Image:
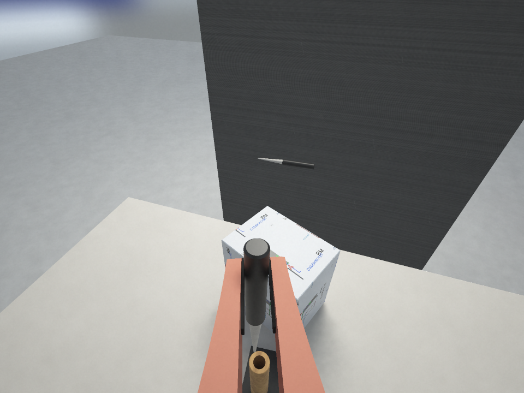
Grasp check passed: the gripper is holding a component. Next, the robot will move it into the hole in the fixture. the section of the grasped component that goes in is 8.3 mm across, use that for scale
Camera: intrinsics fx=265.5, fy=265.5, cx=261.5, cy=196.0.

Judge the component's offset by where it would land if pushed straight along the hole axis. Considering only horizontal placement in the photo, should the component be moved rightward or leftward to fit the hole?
It should be moved rightward.
